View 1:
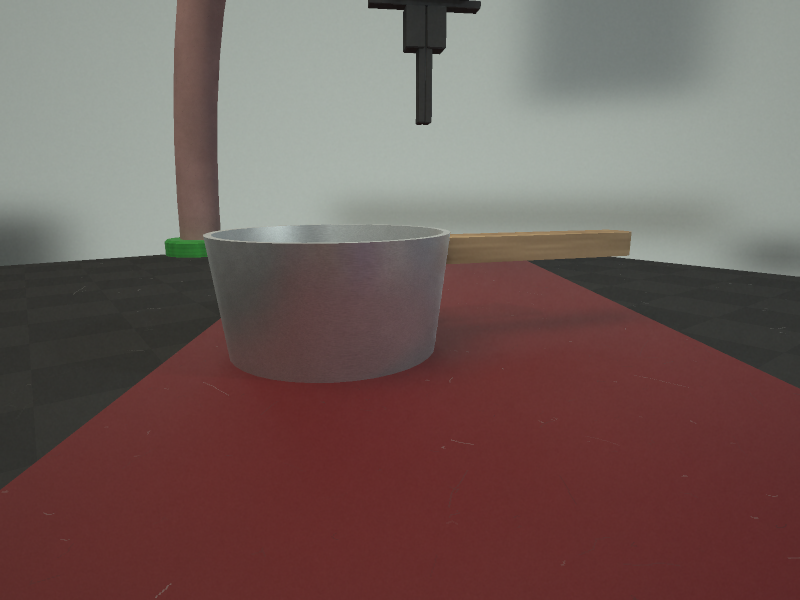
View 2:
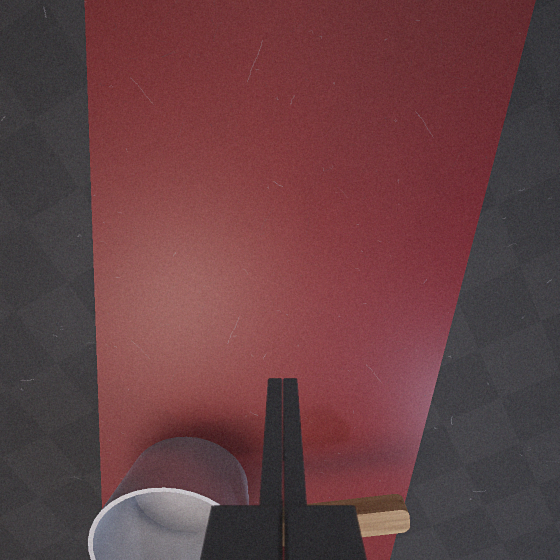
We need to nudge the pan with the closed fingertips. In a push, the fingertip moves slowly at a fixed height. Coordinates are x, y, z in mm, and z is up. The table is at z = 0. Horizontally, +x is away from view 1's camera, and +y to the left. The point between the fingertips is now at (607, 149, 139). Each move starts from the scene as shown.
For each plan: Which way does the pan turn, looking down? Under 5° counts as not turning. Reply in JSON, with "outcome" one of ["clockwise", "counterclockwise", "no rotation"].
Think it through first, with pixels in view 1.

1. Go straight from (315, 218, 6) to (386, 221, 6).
Center of mass: (349, 300)
Path: (262, 410) to (296, 347)
Looking along the push, its line passes 25 mm left of the center of mass.
Pushing on the left turns it clockwise.
Answer: {"outcome": "clockwise"}

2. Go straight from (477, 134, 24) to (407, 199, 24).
Center of mass: (349, 300)
Path: (454, 279) to (344, 302)
Looking along the push, its line passes 1 mm left of the center of mass.
That leaves almost no lever to turn it.
Answer: {"outcome": "no rotation"}

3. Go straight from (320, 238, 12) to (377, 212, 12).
Center of mass: (349, 300)
Path: (207, 387) to (310, 340)
Looking along the push, its line passes 1 mm right of the center of mass.
That leaves almost no lever to turn it.
Answer: {"outcome": "no rotation"}
